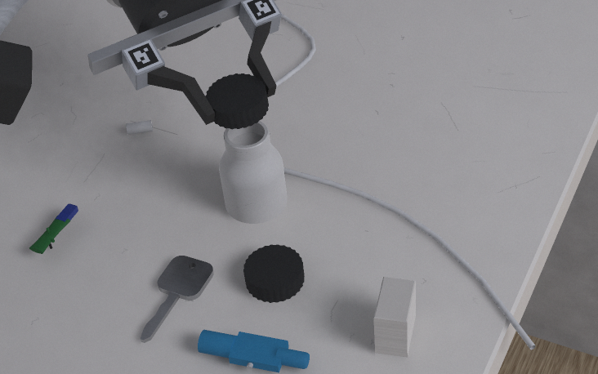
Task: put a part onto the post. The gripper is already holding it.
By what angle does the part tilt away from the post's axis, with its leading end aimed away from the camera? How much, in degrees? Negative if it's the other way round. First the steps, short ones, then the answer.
Leading end at (239,108)
10 mm back along its center line: (236,94)
If it were straight, that would be at (237,94)
The difference has a component of 0.3 px closer to the camera
At about 1.18 px/mm, that's 0.3 / 1.18 = 0.3 mm
Its tail end leans asin(0.3 / 10) = 2° that way, so its leading end points farther from the camera
Answer: 2

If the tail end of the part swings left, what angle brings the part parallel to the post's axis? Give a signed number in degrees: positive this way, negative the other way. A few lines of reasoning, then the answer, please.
Leading end at (239,108)
10 mm back along its center line: (236,94)
If it were straight, that would be at (237,94)
The difference has a component of 1.0 px left
At about 1.87 px/mm, that's 1.0 / 1.87 = 0.5 mm
Its tail end leans asin(0.5 / 10) = 3° that way, so its leading end points right
Answer: -3

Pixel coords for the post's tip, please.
(246,133)

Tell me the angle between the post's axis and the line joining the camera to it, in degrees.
49 degrees

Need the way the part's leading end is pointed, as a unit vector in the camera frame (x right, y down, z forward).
[0.07, 0.69, 0.73]

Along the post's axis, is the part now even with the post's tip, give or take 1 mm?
No

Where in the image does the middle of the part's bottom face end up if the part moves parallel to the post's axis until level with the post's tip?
(243,134)
